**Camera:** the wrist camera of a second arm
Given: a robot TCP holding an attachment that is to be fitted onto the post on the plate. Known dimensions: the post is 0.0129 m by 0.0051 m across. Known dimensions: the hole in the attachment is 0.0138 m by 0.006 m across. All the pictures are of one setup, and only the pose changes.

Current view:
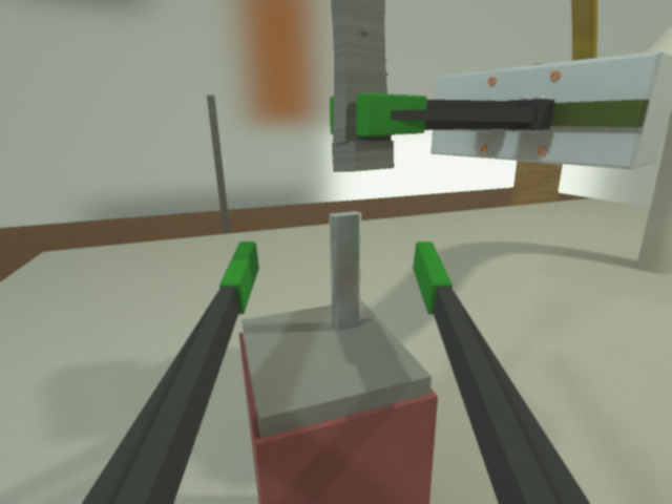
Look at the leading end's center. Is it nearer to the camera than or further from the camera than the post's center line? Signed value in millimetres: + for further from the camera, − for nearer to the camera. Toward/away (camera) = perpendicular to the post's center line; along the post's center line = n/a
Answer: 2.3

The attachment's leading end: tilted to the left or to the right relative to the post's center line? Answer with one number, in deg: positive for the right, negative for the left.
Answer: 2.0

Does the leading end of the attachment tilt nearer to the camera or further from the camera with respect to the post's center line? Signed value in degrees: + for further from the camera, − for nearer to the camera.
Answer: -4.0

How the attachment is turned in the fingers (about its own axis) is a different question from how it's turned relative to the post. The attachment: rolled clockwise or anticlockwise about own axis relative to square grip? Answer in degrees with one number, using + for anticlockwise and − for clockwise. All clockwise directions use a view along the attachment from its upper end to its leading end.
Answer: -0.1

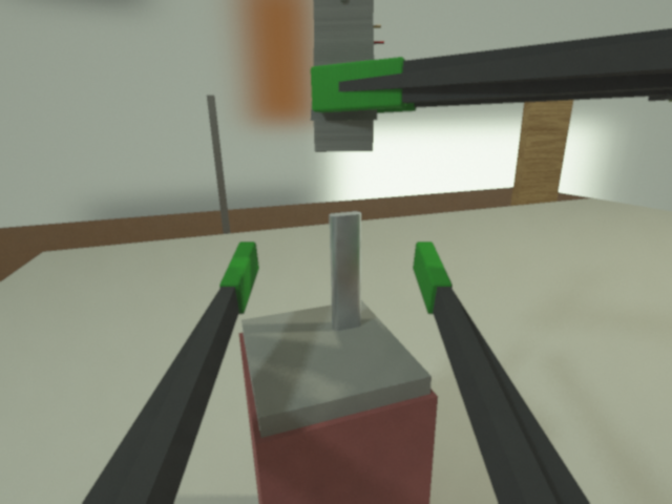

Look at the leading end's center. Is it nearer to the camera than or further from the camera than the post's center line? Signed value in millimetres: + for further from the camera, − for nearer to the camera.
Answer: -0.2

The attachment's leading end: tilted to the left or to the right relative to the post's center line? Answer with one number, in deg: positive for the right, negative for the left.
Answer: -0.5

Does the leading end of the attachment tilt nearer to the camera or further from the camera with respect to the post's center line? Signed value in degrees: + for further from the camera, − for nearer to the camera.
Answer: 1.8

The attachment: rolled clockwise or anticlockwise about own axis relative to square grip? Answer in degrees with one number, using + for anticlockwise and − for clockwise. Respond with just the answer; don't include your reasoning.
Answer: 17.4

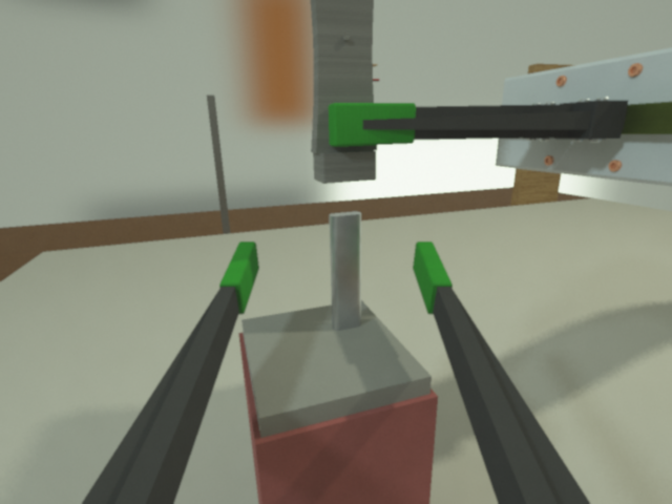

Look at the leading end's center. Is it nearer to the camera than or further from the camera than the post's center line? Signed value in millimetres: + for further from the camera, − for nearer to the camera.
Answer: 0.0

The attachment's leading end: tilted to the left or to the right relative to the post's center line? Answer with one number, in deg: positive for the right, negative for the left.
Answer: 0.0

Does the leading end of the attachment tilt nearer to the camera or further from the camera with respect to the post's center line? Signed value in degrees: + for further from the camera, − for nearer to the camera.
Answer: 0.0

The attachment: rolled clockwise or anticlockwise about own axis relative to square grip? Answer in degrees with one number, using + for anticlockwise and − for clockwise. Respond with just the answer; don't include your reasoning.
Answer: 0.0

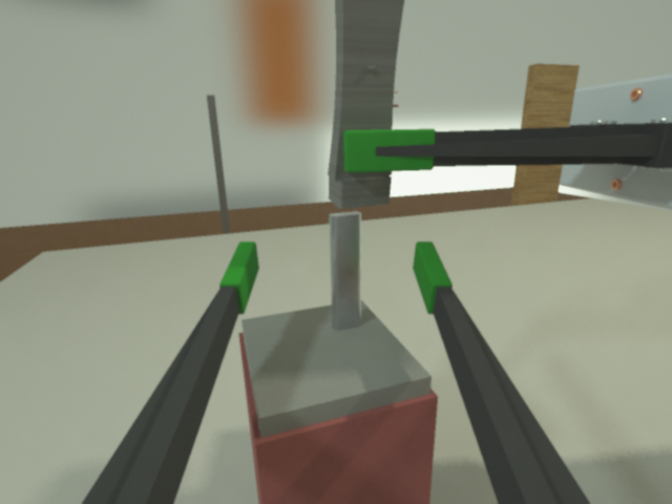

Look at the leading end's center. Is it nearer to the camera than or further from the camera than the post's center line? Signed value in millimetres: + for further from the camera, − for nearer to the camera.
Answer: 1.9

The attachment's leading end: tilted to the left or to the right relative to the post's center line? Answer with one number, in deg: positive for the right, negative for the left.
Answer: -3.0

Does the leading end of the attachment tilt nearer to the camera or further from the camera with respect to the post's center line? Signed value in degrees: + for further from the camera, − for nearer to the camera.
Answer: 7.9

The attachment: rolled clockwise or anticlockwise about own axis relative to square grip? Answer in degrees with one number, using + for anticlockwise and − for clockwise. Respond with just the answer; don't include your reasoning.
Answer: 18.1

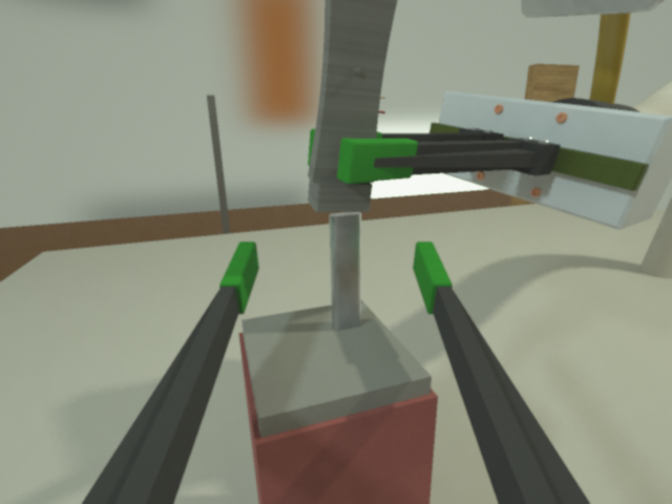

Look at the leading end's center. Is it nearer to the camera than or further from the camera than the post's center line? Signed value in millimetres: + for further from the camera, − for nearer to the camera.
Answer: -2.7

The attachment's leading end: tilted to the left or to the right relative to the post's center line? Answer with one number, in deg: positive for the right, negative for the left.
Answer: -7.3

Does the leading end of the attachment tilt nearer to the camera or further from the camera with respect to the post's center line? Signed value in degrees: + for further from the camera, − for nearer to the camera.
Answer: 6.8

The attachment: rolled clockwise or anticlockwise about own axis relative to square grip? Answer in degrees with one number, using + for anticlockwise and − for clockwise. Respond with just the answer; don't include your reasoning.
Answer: -17.9
